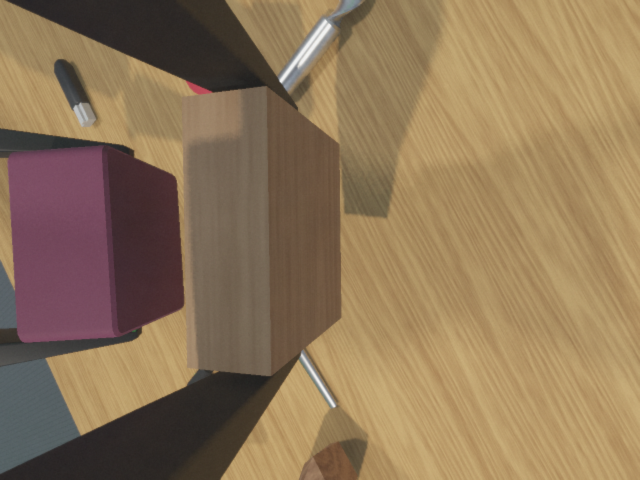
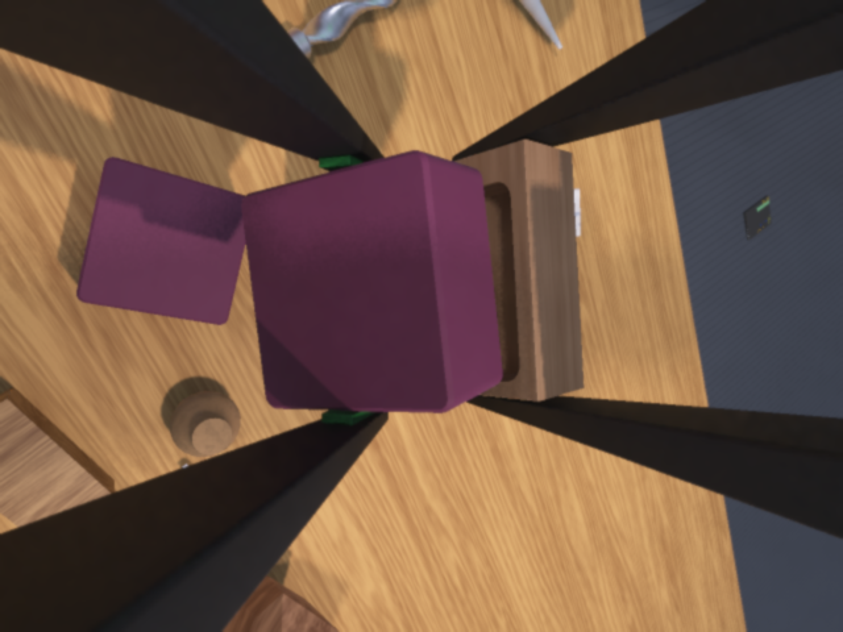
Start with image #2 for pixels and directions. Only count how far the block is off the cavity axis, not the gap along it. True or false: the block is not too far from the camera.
True
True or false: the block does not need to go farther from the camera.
False
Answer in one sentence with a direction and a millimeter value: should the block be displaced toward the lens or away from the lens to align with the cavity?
It should be displaced 12 mm away from the lens.
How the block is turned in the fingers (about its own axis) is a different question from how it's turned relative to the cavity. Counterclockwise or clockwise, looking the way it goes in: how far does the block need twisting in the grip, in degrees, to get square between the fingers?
clockwise, 5.1 degrees
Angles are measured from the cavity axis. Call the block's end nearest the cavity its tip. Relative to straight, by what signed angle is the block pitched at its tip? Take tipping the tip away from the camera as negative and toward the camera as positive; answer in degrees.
-15.9°
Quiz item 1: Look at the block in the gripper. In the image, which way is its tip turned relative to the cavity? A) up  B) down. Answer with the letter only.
A
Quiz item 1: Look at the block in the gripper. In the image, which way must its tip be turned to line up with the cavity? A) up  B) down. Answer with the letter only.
B
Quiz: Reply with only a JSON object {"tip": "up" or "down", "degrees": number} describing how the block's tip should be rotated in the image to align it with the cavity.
{"tip": "down", "degrees": 2.4}
